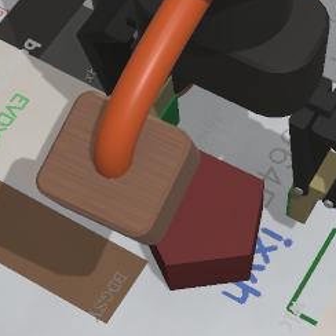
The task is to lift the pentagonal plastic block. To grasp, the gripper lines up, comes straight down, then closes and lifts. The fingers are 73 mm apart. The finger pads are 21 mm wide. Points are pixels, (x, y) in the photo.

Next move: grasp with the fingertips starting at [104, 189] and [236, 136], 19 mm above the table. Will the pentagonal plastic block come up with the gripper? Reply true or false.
false
